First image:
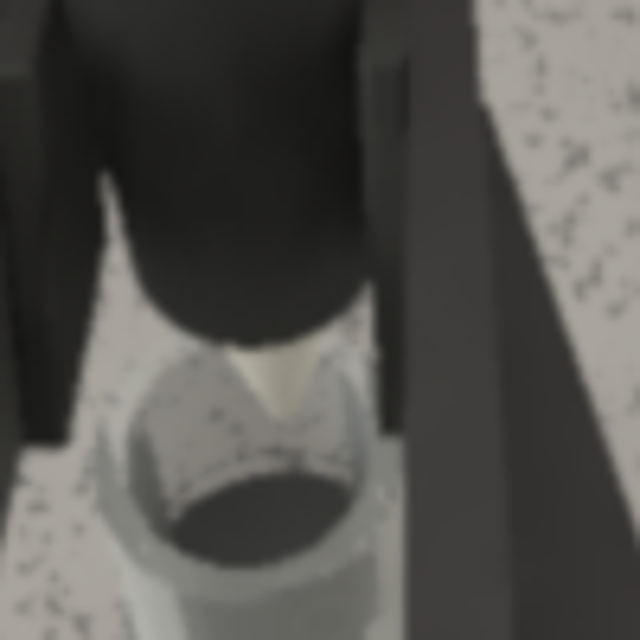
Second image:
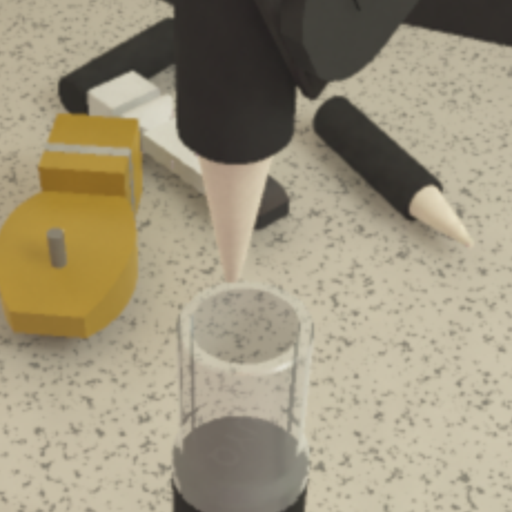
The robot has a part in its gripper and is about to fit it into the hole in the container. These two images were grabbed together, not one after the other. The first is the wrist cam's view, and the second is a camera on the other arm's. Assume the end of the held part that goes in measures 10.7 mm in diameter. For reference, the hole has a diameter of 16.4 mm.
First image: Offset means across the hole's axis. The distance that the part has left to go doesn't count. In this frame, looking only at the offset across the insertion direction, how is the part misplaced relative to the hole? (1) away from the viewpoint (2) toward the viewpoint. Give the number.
2

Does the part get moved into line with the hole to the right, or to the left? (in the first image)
left
